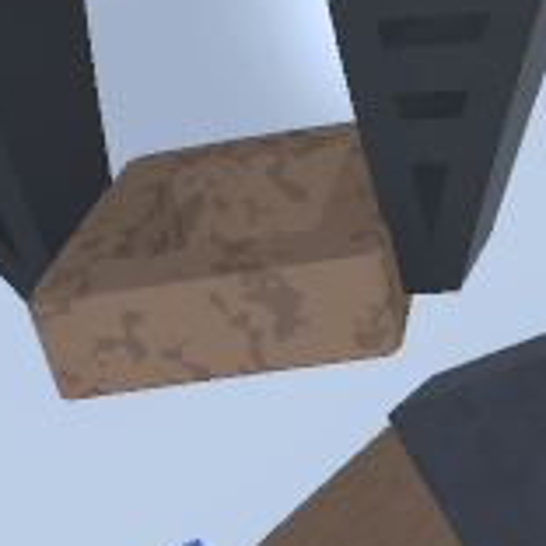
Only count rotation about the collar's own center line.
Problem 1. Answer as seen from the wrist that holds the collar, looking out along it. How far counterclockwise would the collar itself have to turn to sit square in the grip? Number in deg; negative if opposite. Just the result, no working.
-12
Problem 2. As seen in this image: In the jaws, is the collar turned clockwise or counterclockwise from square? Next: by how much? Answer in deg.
counterclockwise, 12°
